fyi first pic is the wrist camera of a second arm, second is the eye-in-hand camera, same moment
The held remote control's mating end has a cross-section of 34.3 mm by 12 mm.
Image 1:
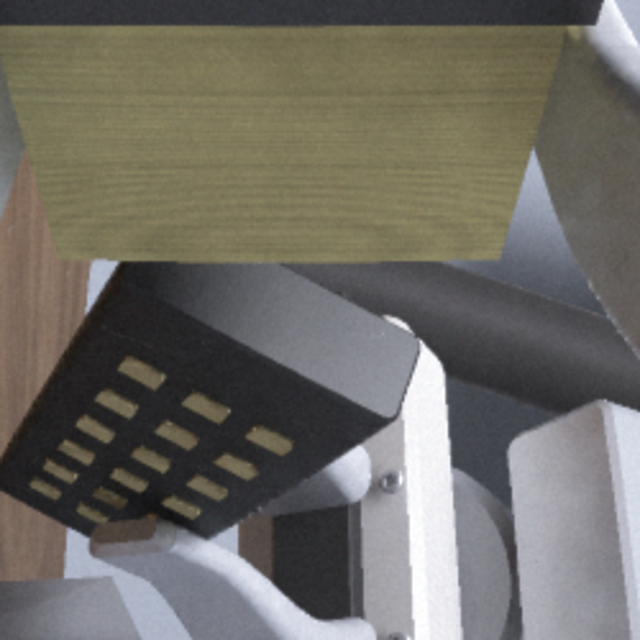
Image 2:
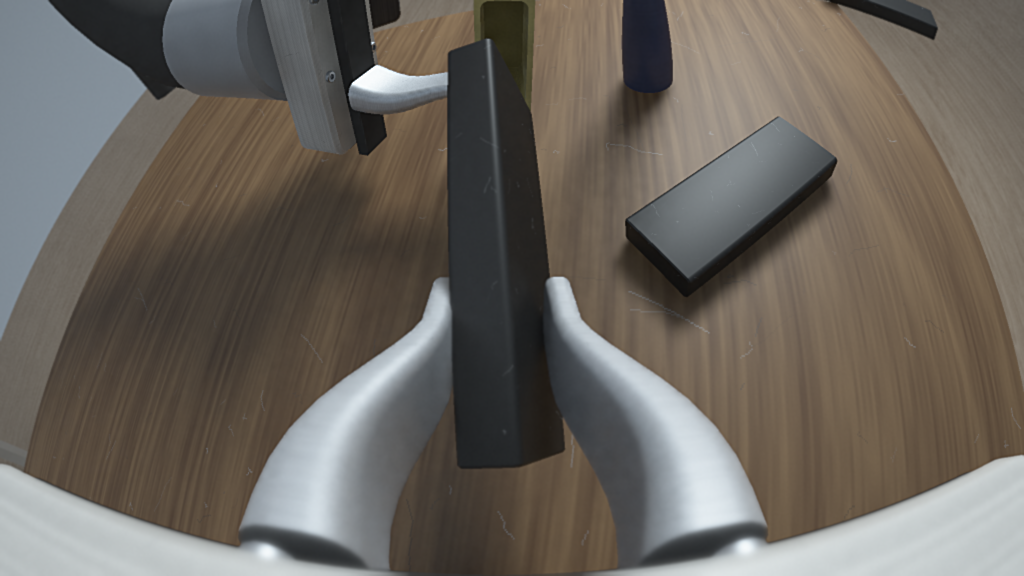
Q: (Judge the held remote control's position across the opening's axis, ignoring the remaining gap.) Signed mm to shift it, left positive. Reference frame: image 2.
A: -3.0 mm
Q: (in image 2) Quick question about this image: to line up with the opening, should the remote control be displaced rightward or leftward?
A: It should be displaced rightward.
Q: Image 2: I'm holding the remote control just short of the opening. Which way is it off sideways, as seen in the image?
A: Left.
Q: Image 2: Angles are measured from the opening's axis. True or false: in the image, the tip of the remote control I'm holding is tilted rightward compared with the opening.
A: False
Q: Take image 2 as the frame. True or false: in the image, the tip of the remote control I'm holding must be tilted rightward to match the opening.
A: True
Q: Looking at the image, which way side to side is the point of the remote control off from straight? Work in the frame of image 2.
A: Left
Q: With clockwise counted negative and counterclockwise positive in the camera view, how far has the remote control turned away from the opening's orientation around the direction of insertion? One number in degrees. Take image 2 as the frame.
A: +20.9°
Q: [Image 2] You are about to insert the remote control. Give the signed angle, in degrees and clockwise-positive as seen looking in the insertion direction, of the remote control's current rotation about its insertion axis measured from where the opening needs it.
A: -20.9°
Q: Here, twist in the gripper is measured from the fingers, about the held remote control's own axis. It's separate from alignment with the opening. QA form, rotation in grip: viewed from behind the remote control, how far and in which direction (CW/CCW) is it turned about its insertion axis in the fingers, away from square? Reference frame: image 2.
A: 20.3° CCW
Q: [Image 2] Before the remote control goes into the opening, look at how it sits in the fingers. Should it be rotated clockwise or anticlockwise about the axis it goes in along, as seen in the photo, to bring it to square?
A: It should be rotated clockwise.
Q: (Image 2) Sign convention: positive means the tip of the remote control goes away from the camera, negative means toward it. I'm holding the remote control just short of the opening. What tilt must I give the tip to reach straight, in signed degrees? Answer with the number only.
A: 21.0
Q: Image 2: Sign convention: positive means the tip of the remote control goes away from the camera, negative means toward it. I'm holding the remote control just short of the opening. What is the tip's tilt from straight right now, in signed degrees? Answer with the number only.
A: -21.0
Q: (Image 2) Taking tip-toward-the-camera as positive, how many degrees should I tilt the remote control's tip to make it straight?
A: -21.0 degrees
